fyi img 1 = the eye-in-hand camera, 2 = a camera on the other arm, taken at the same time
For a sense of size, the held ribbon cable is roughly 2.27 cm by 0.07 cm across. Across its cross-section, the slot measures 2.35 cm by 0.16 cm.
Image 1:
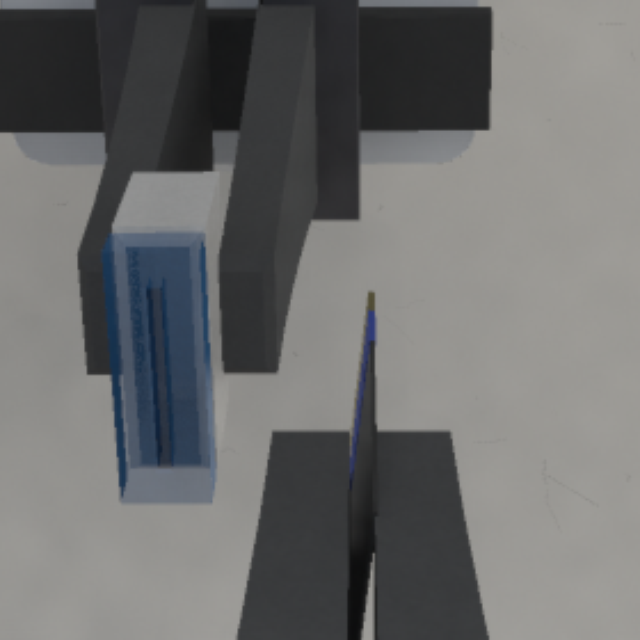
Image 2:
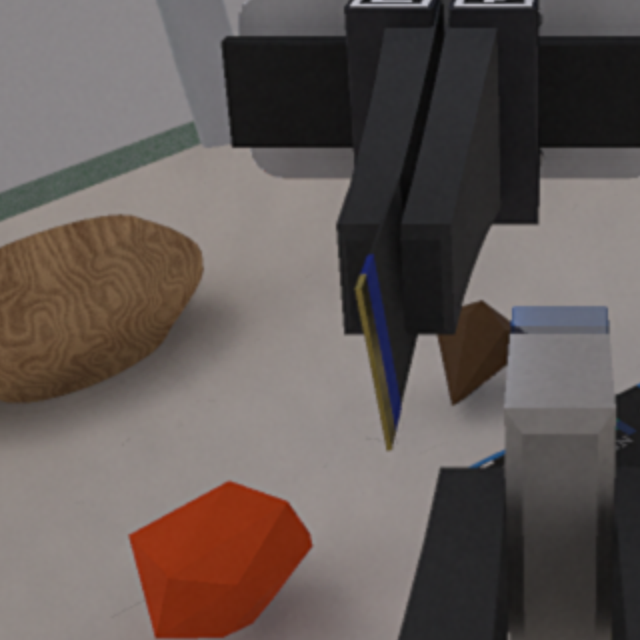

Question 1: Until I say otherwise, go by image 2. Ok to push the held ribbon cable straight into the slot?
No. Twist the held ribbon cable 6° counterclockwise, as seen from its tail end. Move the held ribbon cable 23.1 mm right. Then slide it straight in.
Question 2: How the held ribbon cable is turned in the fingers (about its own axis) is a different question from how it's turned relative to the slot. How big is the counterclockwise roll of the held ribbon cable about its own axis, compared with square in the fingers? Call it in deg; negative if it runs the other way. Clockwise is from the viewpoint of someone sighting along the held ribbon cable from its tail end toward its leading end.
-6
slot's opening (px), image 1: (158, 382)
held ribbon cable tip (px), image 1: (359, 385)
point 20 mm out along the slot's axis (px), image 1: (131, 490)
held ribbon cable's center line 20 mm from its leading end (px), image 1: (360, 501)
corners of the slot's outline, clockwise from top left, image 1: (145, 289), (160, 289), (171, 470), (157, 470)
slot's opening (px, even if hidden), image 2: (559, 430)
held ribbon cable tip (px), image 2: (374, 371)
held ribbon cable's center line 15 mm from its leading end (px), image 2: (390, 316)
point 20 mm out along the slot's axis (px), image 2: (559, 349)
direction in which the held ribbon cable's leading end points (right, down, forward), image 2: [0.00, 0.36, -0.93]
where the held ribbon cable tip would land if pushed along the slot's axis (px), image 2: (365, 401)
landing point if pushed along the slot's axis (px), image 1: (359, 351)
